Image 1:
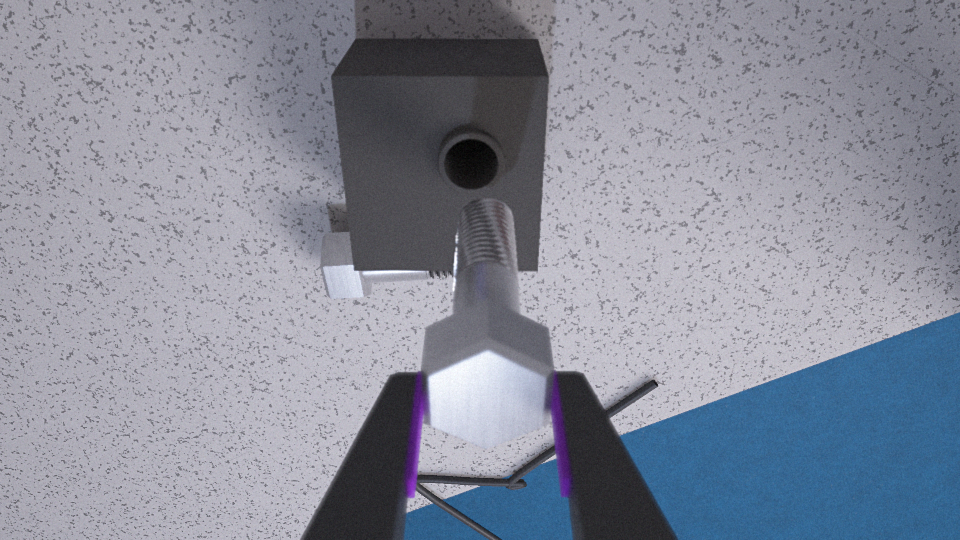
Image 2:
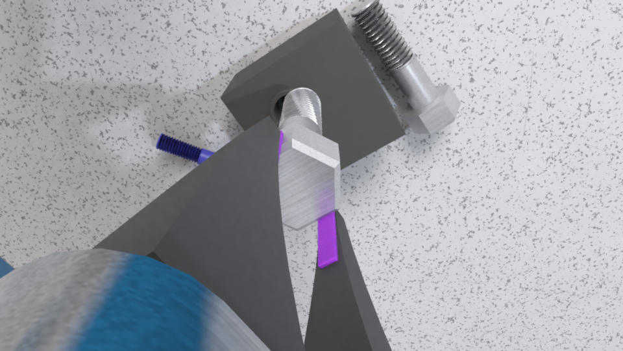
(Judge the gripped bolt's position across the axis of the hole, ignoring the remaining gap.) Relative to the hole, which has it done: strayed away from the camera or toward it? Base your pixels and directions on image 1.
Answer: away

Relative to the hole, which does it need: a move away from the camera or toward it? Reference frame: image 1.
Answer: toward

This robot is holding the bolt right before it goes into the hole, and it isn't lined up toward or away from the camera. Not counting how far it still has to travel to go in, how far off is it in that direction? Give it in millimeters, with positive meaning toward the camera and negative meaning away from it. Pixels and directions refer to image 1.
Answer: -9.3 mm

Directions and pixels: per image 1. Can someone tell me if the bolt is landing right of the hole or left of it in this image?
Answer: It's landing right of it.

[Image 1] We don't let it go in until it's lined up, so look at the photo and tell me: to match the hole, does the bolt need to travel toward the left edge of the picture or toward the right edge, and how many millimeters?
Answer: Toward the left edge, 4.4 mm
